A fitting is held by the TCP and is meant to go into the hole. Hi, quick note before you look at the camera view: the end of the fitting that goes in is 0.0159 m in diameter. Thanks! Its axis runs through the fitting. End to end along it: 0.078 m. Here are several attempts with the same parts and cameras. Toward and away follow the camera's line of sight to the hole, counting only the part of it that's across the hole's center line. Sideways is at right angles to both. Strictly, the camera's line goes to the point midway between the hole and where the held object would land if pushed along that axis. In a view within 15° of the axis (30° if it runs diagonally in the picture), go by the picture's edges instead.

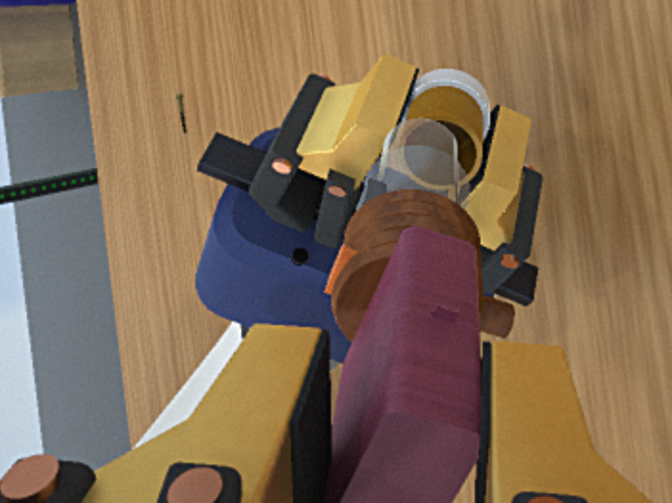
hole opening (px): (440, 153)
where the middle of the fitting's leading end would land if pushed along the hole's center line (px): (423, 136)

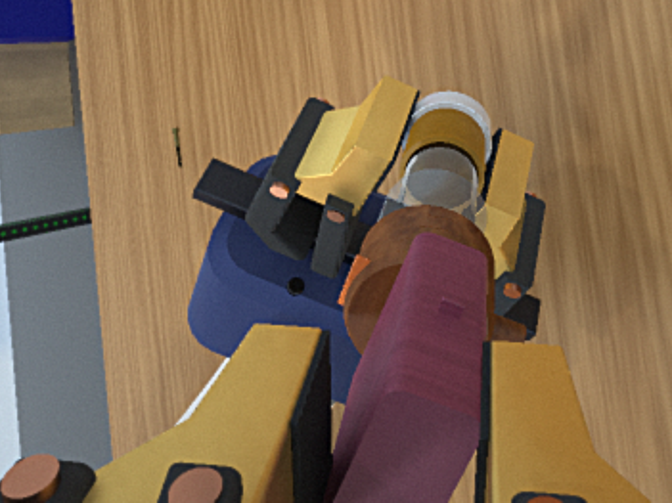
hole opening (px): (441, 176)
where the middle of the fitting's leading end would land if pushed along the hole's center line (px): (441, 176)

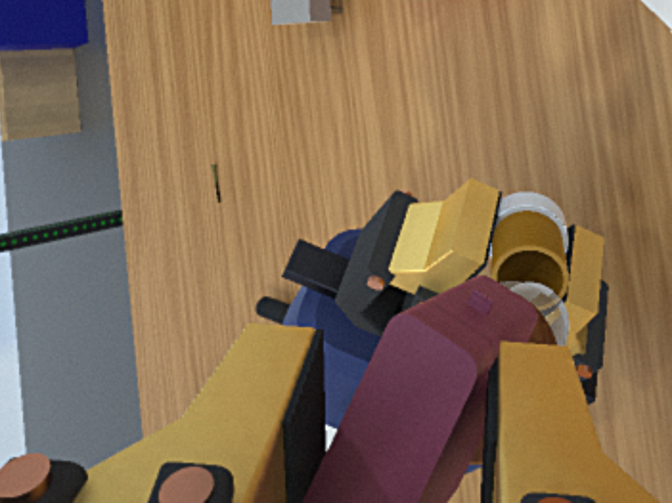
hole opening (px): (530, 279)
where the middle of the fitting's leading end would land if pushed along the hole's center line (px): (528, 262)

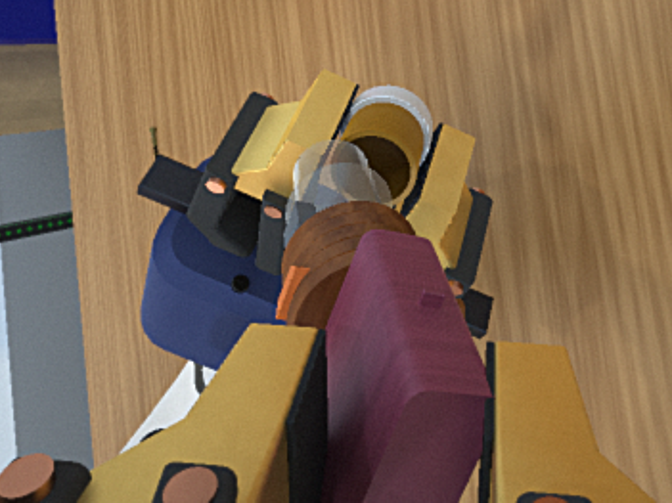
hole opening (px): (373, 170)
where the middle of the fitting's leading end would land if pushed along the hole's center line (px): (333, 165)
